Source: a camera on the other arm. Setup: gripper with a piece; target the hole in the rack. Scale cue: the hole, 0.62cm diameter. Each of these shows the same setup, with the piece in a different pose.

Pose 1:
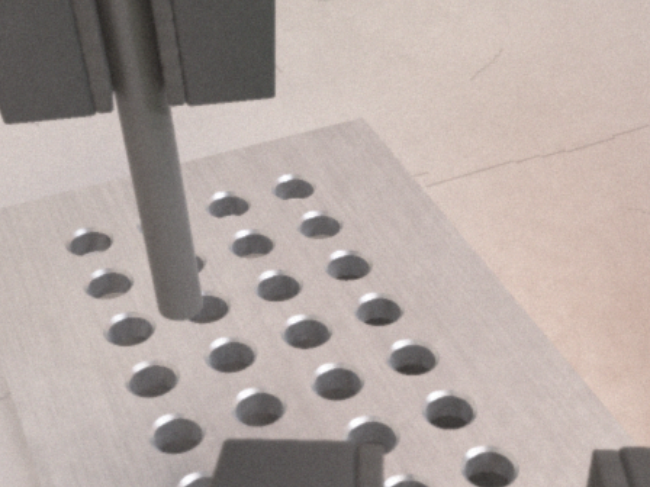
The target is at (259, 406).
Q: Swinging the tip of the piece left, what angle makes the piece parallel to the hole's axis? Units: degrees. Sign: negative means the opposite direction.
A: 0

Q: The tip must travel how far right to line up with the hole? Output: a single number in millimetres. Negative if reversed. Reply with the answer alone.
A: +7.6

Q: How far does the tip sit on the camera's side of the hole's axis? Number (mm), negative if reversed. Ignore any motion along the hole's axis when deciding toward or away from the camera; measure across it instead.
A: -3.6

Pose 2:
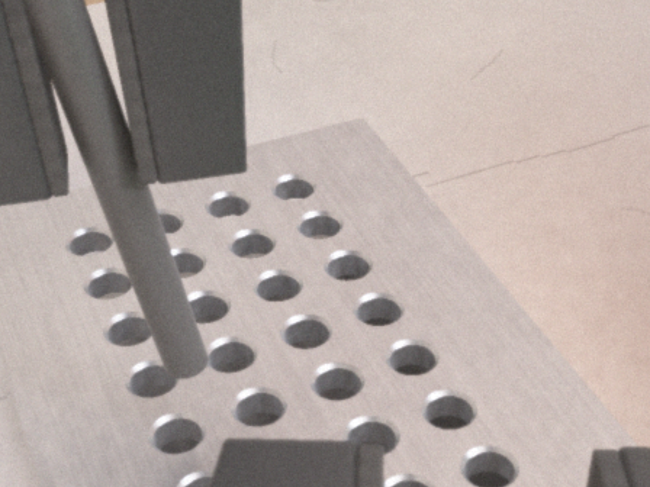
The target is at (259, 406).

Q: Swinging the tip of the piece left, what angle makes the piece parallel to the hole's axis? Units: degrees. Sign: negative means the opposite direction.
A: +7

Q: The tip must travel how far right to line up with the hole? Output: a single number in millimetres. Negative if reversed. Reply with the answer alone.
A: +7.9

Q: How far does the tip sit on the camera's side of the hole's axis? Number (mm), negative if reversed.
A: +0.5

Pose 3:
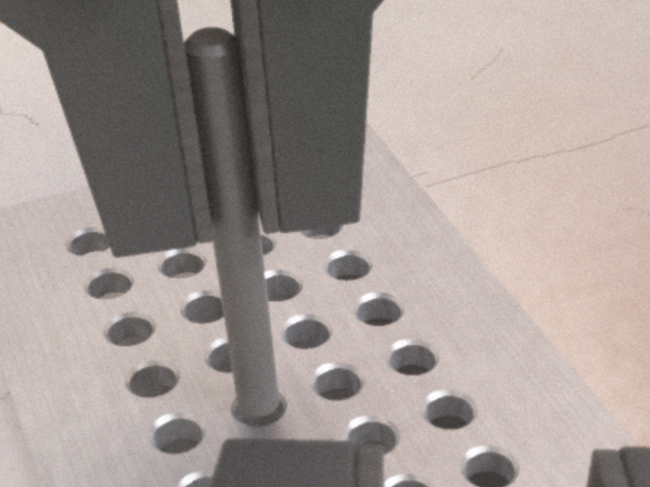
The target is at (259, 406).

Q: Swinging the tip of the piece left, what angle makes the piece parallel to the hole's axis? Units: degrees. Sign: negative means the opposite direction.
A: 0

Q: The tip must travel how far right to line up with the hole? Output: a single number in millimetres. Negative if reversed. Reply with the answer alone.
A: 0.0

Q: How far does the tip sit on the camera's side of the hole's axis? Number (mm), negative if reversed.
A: 0.0

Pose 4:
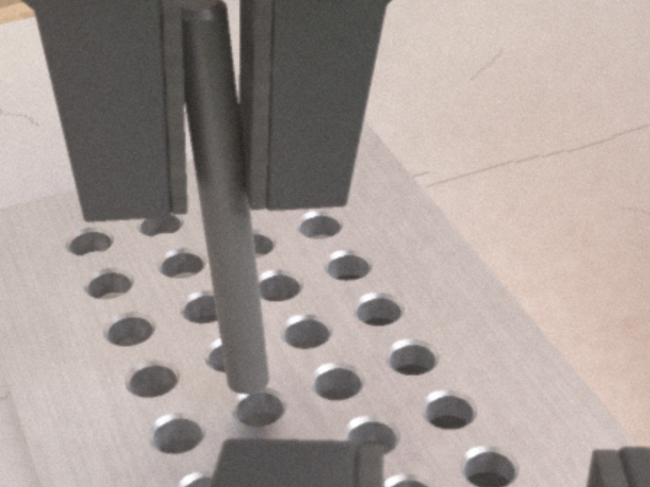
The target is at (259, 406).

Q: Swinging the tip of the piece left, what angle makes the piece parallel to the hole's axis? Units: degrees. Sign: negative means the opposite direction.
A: 0

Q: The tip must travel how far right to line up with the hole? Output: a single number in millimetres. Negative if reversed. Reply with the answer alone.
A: +0.9

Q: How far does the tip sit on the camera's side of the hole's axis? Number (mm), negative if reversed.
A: -1.1

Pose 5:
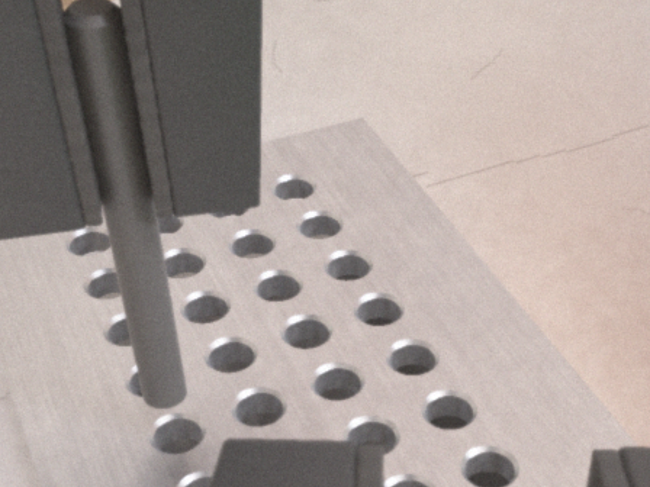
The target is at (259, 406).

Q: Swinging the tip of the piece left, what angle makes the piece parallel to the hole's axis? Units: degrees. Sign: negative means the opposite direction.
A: -1

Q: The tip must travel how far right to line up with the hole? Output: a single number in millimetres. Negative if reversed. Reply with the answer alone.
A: +11.3

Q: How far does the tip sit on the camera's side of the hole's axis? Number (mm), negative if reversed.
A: +0.9

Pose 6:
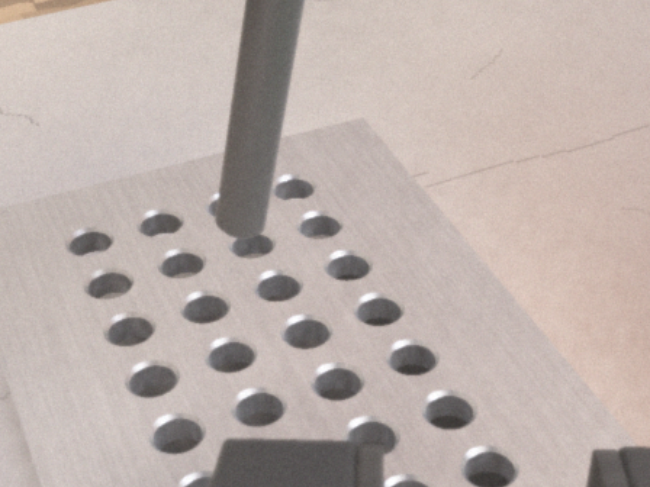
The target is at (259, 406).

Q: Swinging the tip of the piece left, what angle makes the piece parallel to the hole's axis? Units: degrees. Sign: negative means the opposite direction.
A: -13

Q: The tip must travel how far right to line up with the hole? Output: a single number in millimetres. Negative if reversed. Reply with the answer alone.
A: -0.4

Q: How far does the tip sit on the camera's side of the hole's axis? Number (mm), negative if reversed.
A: +2.5

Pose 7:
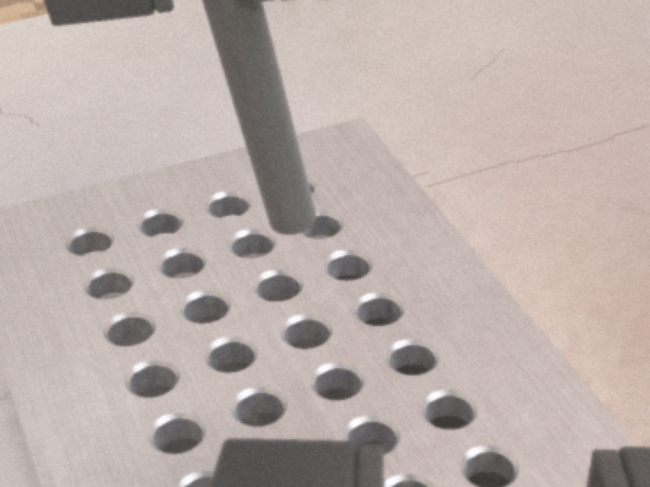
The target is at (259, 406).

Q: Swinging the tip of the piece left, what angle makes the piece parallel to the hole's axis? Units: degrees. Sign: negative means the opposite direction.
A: +8

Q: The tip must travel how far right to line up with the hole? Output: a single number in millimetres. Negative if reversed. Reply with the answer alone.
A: -6.6

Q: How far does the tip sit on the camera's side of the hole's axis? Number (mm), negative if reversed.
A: -0.8
